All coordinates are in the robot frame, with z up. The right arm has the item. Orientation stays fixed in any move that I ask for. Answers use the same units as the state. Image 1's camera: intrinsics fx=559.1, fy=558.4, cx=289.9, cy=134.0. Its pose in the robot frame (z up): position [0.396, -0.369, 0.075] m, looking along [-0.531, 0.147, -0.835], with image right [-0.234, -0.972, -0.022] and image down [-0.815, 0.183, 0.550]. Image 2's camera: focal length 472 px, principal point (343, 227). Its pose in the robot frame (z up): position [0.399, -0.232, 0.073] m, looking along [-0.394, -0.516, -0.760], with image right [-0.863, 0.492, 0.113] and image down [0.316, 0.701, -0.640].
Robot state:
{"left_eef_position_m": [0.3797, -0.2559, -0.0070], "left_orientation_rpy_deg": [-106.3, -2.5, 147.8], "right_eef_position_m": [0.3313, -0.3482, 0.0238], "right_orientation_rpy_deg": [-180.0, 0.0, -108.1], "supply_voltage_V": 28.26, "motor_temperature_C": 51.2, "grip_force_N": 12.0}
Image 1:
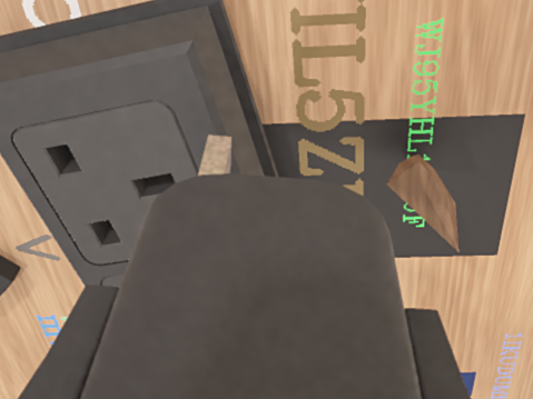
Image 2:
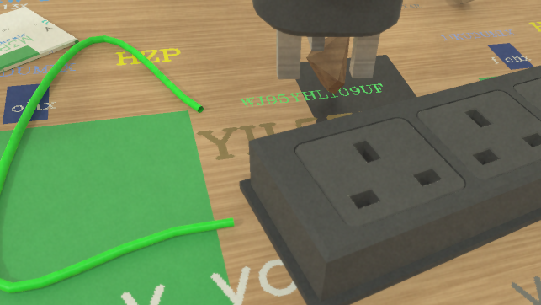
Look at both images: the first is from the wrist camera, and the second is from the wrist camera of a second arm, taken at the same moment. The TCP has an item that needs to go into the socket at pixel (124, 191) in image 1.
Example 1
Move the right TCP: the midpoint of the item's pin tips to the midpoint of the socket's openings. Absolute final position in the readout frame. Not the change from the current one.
[0.3282, -0.3127, 0.0082]
